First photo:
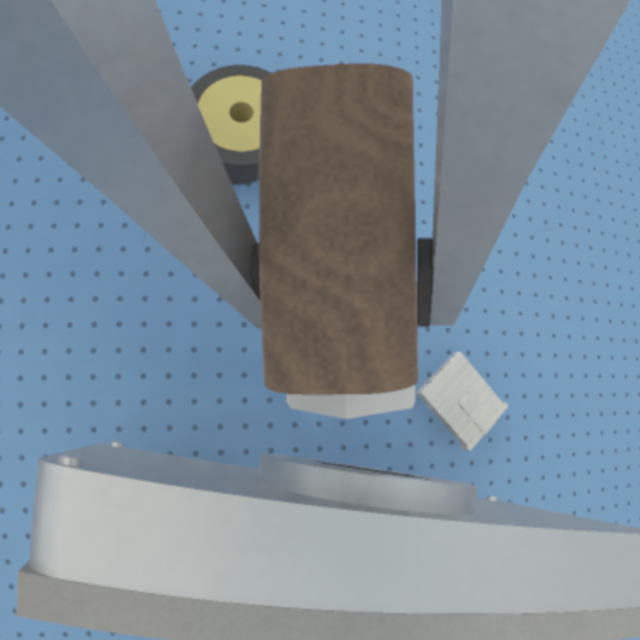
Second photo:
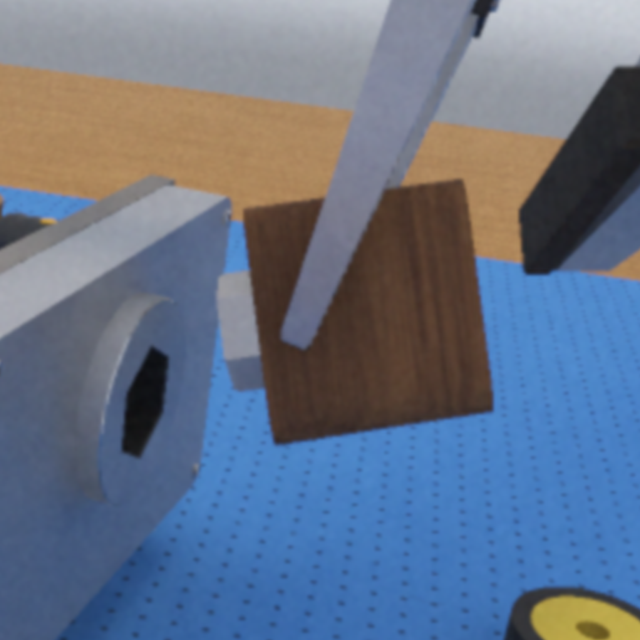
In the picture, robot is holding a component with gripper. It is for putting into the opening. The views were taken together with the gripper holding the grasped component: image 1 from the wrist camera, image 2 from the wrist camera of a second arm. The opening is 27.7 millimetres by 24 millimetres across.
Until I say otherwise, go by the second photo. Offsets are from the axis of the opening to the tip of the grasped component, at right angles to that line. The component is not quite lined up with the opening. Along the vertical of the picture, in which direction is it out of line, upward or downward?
Upward
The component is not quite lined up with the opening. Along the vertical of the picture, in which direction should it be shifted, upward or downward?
Downward
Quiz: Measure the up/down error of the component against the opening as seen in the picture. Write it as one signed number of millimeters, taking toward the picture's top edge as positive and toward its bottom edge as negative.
+20.0 mm
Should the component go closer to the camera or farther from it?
Closer
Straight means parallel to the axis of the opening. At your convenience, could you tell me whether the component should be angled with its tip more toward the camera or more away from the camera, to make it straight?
Away
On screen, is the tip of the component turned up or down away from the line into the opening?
down
